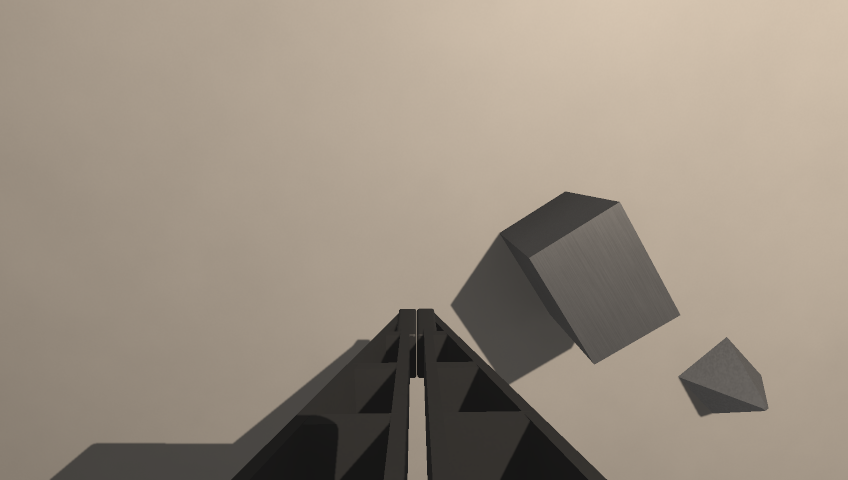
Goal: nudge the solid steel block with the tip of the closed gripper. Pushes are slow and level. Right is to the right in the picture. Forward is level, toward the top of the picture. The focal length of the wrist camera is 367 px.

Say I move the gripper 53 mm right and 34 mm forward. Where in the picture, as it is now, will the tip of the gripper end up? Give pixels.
(564, 238)

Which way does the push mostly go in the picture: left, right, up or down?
right

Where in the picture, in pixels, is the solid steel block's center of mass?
(578, 268)

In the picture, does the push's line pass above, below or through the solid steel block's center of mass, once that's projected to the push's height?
Above it

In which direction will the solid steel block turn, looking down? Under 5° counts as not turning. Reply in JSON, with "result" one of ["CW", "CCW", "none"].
{"result": "CW"}
